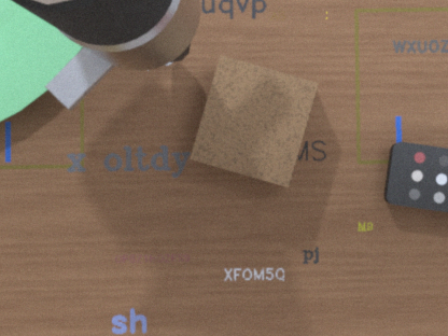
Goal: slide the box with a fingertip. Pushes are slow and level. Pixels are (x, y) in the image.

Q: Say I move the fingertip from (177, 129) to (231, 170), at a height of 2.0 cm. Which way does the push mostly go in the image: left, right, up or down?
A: right

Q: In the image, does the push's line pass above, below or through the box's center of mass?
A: Below it

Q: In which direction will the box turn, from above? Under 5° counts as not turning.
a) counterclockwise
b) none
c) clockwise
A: a
